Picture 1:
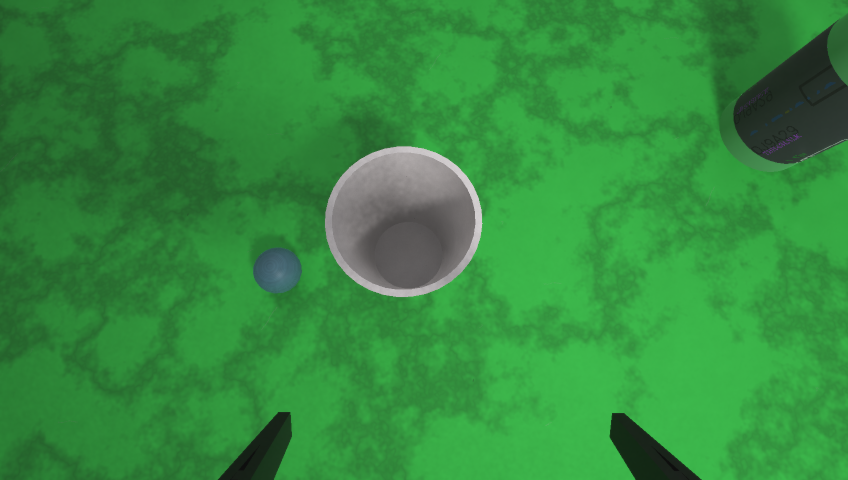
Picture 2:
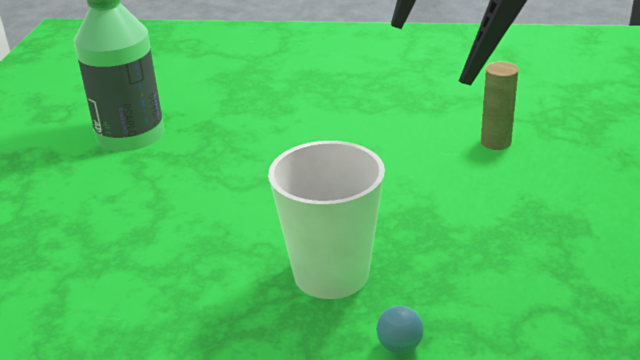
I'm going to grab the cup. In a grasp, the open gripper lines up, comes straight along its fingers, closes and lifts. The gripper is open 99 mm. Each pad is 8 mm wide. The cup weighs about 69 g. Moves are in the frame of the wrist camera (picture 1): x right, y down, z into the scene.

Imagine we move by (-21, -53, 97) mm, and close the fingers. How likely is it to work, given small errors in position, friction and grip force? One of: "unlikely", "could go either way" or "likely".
likely

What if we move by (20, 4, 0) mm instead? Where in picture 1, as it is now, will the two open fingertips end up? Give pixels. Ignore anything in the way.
(356, 436) and (675, 437)

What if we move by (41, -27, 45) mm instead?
(424, 311) and (658, 312)

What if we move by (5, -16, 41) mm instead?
(336, 340) and (576, 341)

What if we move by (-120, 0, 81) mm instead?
(106, 352) and (302, 352)
